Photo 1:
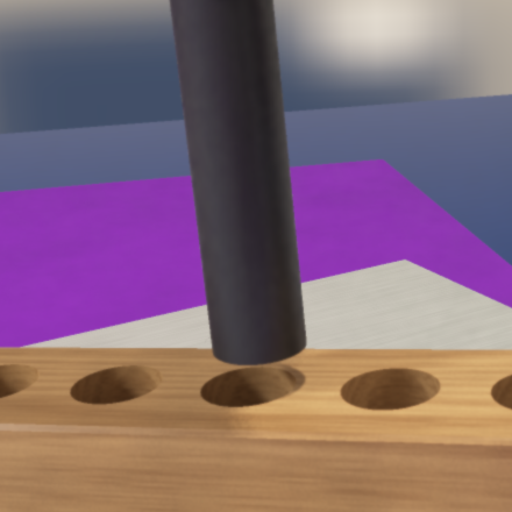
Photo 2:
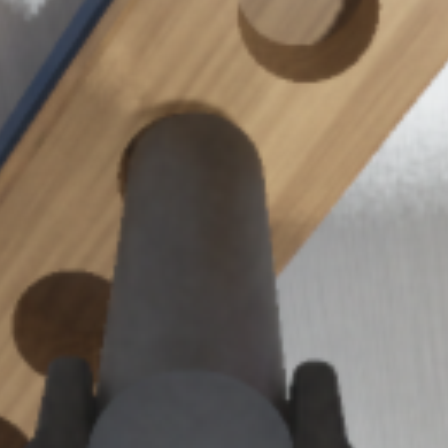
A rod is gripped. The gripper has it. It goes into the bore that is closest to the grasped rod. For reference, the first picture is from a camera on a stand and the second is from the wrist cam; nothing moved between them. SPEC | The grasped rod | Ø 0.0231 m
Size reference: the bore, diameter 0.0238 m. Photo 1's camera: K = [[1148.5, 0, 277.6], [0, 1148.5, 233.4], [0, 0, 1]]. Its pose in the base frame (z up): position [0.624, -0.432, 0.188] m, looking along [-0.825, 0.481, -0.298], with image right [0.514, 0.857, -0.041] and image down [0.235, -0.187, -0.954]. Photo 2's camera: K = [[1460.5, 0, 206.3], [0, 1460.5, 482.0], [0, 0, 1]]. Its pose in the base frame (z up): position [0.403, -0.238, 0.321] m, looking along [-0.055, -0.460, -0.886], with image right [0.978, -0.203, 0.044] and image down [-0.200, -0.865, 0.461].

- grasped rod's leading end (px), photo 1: [259, 346]
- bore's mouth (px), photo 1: [248, 386]
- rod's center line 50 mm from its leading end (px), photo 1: [237, 146]
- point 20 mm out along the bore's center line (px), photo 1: [238, 310]
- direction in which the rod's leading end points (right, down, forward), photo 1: [0.10, 0.96, 0.27]
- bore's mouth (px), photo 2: [185, 179]
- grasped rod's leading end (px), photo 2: [196, 179]
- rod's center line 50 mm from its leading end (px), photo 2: [193, 294]
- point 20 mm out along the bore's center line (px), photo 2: [183, 220]
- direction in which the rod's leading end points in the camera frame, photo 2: [0.00, -0.50, 0.87]
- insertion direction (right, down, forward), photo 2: [0.00, -0.51, 0.86]
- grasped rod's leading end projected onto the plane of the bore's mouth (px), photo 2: [196, 159]
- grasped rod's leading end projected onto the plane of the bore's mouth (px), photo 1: [264, 385]

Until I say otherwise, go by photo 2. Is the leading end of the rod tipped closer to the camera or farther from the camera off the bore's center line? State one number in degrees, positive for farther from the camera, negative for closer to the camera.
1

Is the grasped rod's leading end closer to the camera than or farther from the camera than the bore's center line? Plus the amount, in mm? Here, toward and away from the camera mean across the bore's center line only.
closer, 3.7 mm

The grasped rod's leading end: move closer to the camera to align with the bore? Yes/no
no

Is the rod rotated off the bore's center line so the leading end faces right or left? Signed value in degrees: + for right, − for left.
0

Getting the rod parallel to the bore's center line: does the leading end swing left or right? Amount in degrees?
0°
